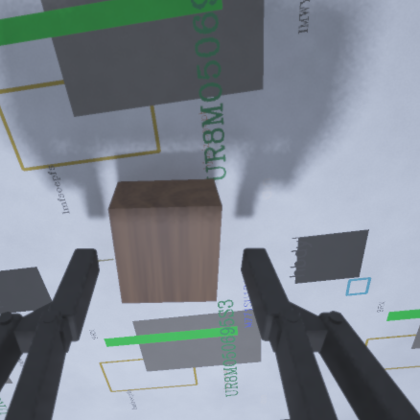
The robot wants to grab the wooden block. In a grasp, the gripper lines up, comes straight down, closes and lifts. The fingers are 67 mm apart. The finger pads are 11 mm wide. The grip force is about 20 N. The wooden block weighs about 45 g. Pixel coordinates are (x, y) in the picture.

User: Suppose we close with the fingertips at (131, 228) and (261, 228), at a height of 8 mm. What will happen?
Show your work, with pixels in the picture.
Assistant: Way in: a finger hits the wooden block at (125, 263).
Answer: A finger hits the wooden block on the way in.
